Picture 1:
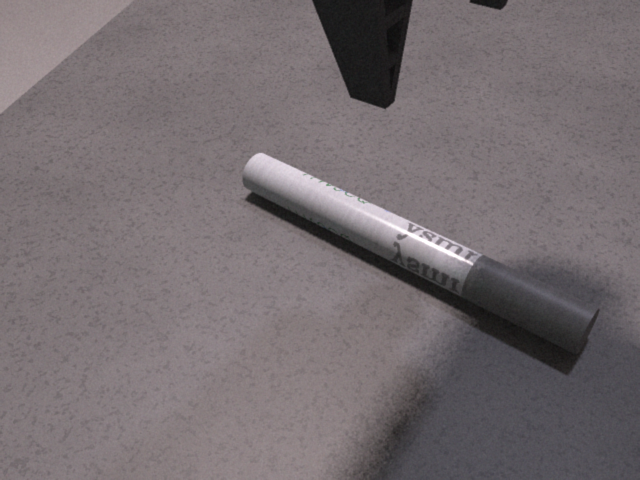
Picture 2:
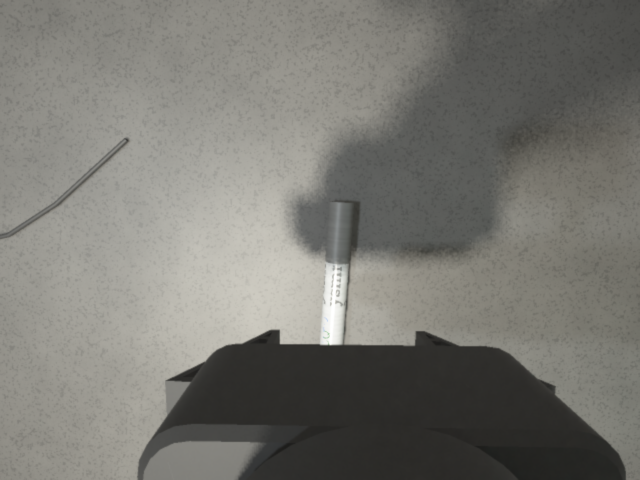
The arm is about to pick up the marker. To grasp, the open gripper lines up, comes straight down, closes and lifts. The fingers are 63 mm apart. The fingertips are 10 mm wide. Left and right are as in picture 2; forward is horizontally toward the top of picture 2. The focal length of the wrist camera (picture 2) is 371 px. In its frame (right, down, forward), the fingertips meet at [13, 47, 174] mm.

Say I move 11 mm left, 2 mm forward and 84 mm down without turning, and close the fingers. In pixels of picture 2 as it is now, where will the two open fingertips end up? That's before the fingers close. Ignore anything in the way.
[280, 287] and [371, 288]

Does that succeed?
Yes

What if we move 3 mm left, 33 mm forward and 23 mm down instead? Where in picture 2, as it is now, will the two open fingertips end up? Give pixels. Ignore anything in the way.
[279, 261] and [401, 262]

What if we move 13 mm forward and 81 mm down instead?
[294, 273] and [387, 274]
